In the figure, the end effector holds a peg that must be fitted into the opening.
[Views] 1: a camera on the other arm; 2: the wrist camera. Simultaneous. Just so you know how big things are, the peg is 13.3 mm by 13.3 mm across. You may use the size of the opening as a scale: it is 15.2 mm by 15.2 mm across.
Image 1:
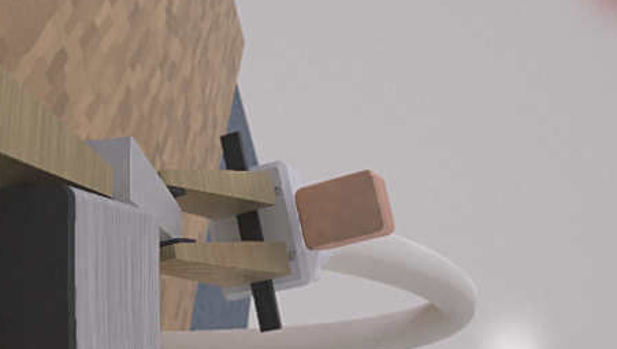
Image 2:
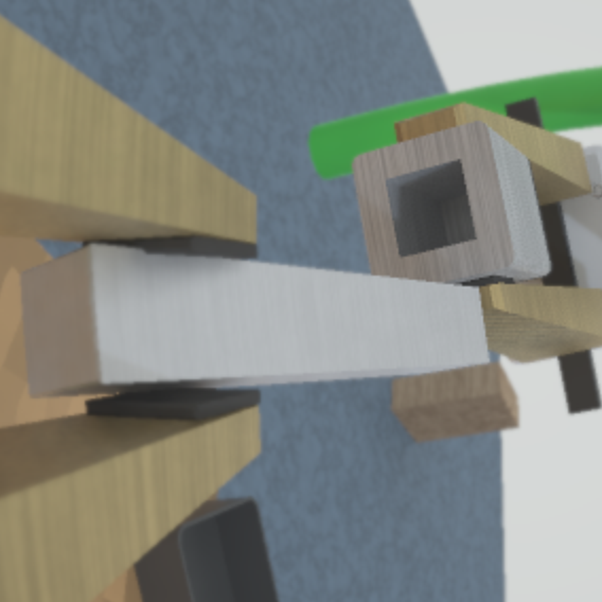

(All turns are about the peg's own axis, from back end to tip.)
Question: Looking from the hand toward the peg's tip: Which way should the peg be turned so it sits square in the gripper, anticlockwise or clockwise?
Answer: Clockwise

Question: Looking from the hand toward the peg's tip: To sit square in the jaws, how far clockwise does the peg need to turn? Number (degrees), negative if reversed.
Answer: 10

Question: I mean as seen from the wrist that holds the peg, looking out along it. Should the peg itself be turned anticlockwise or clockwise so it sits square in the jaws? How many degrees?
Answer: 10 deg clockwise
